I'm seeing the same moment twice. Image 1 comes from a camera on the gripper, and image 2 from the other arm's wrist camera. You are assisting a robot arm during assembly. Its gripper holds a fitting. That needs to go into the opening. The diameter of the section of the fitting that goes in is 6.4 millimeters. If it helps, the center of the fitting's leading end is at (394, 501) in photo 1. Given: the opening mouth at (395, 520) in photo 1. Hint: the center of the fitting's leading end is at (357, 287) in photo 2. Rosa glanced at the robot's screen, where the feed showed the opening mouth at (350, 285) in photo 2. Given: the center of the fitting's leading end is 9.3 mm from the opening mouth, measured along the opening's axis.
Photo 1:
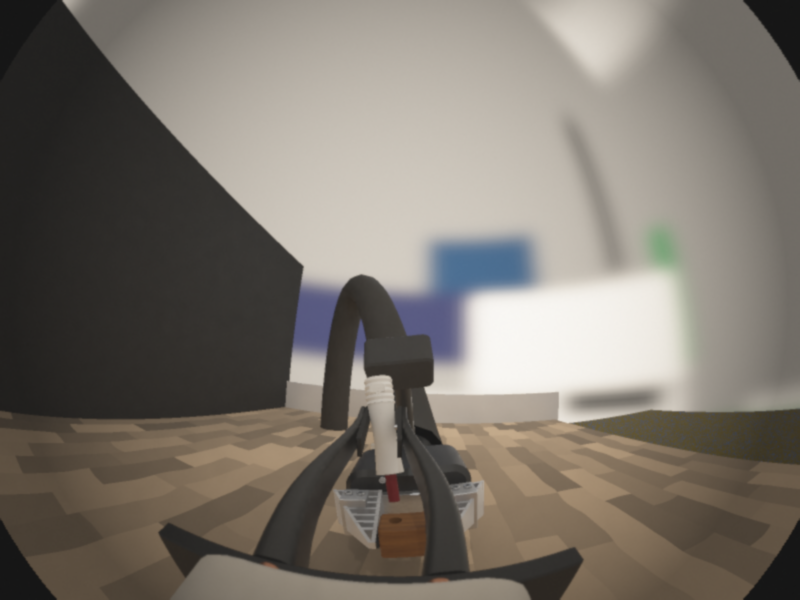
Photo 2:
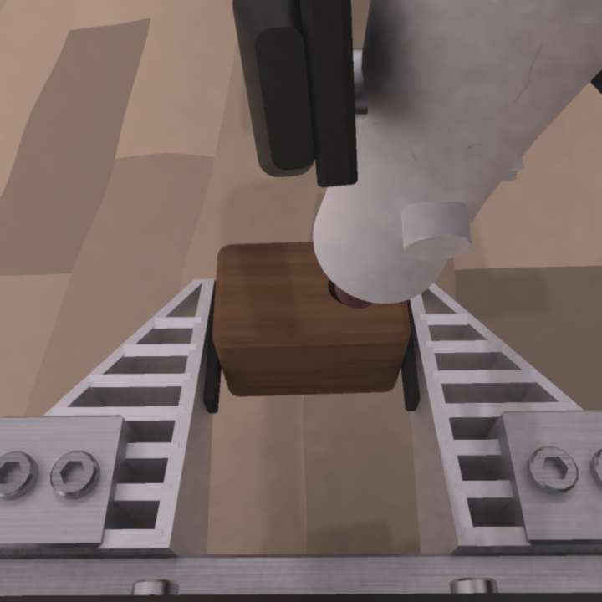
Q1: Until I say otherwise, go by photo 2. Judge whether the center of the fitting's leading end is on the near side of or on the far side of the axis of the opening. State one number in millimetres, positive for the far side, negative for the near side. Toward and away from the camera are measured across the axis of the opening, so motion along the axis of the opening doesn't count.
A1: -6.5
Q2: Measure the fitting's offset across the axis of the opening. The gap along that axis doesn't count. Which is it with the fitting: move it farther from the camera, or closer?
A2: Move it farther from the camera, 6.5 mm.
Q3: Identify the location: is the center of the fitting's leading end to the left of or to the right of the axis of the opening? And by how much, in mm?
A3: 1.0 mm right
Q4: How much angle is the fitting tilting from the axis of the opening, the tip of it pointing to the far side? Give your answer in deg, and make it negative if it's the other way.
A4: 14
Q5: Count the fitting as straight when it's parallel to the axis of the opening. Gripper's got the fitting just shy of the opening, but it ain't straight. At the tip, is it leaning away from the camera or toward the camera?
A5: Away
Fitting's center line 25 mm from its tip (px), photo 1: (388, 459)
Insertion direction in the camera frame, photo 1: [0.07, 0.96, -0.25]
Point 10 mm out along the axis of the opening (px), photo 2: (354, 247)
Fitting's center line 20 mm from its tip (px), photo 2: (386, 227)
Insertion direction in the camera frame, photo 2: [0.02, 0.54, 0.84]
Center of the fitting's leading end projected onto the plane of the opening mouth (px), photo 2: (353, 321)
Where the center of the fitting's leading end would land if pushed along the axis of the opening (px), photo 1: (395, 515)
